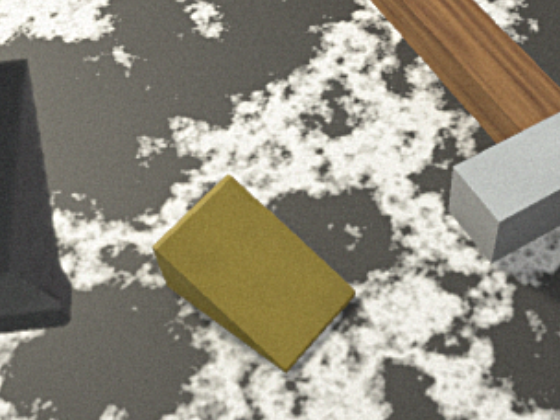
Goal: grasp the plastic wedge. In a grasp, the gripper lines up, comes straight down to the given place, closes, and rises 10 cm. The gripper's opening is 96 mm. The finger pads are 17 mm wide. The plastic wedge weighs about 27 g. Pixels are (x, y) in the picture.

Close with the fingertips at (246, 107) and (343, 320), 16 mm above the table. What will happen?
It slips out of the fingers as they lift.
